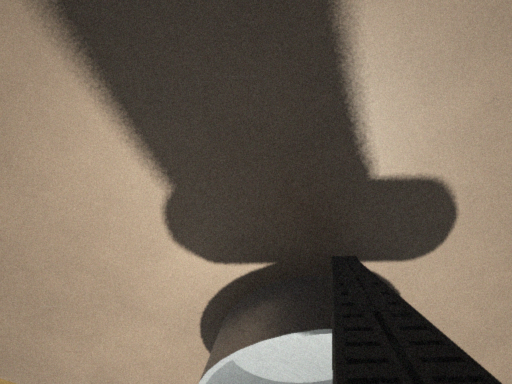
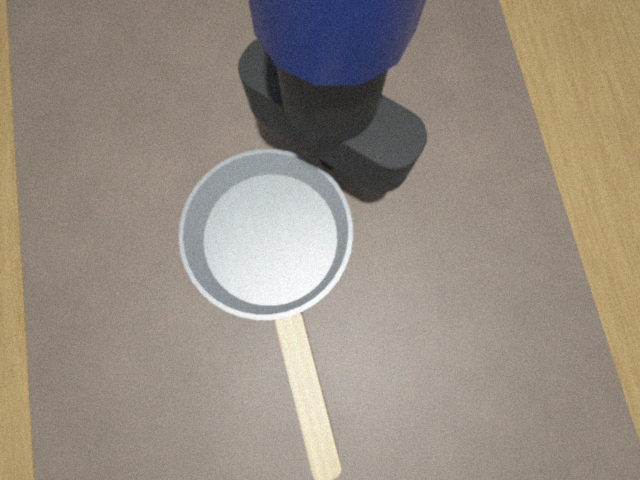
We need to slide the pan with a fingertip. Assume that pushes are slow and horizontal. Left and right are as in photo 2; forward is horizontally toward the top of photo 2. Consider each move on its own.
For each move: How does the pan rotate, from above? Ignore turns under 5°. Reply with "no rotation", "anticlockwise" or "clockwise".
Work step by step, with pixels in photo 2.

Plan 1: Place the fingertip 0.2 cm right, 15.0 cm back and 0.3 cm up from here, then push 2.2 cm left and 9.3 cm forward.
Center of mass: [272, 247]
Path: [331, 330] to [306, 223]
Looking along the push, its line passes 3.5 cm right of the center of mass.
Pushing on the right turns it counterclockwise.
Answer: anticlockwise

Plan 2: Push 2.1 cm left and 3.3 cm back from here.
Center of mass: [272, 247]
Path: [328, 164] to [304, 199]
Looking along the push, its line passes 0.1 cm right of the center of mass.
That leaves almost no lever to turn it.
Answer: no rotation

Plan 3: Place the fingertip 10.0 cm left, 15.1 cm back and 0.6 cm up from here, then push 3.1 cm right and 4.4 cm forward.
Center of mass: [272, 247]
Path: [210, 331] to [248, 279]
Looking along the push, its line passes 0.1 cm right of the center of mass.
That leaves almost no lever to turn it.
Answer: no rotation
